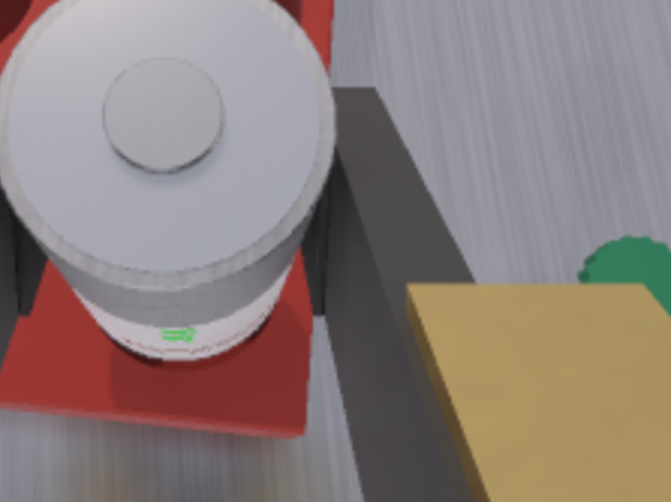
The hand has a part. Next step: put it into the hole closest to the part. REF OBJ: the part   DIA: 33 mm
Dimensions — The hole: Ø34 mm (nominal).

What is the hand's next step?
It's lined up and straight, so guide it straight in.
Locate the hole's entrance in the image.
[182, 270]
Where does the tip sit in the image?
[180, 251]
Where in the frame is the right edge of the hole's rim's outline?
[282, 270]
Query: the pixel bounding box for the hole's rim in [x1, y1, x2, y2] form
[83, 175, 281, 371]
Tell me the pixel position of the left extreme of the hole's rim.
[83, 270]
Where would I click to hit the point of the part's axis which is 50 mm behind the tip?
[168, 152]
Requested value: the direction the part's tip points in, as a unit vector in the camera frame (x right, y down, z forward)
[0.00, 0.32, 0.95]
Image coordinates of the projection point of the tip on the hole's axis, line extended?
[180, 248]
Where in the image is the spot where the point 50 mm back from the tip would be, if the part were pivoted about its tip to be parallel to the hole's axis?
[169, 152]
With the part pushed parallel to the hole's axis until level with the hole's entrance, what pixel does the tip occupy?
[183, 272]
